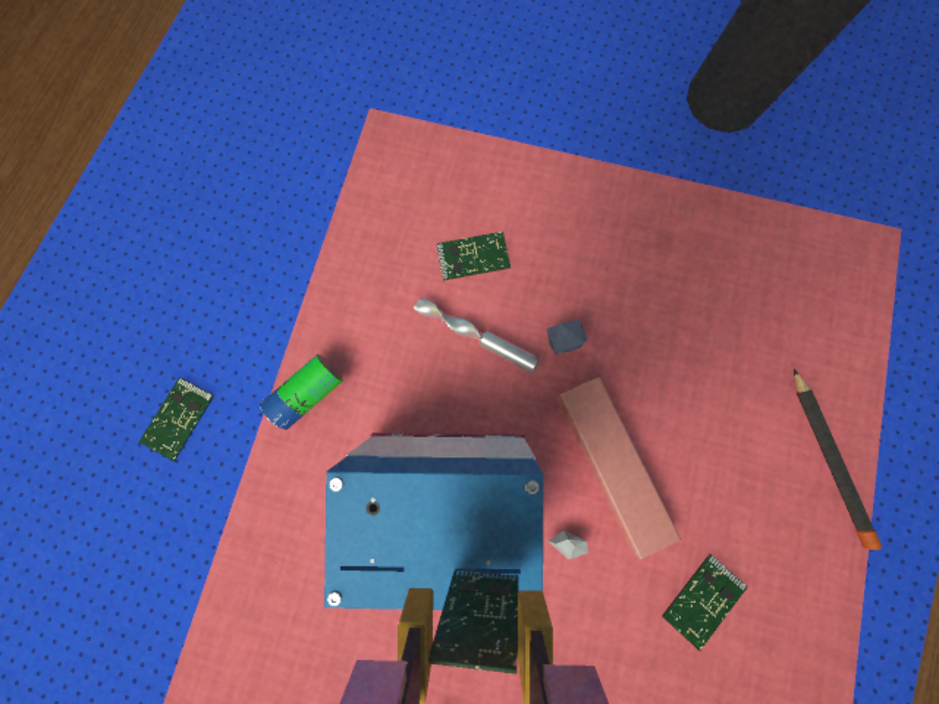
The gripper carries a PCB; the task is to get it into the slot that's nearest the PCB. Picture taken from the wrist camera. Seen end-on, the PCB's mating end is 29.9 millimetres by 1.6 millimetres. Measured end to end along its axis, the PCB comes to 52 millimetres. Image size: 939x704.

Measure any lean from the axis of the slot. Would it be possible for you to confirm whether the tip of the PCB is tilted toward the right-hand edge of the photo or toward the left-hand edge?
It is tilted toward the right-hand edge.
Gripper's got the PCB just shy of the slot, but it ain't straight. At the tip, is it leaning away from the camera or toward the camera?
Toward
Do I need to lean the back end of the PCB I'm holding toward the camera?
Yes.
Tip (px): (486,574)
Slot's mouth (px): (488,571)
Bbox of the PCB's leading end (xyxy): [454, 569, 518, 578]
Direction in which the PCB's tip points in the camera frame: [0.13, -0.03, 0.99]
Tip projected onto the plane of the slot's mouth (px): (486,569)
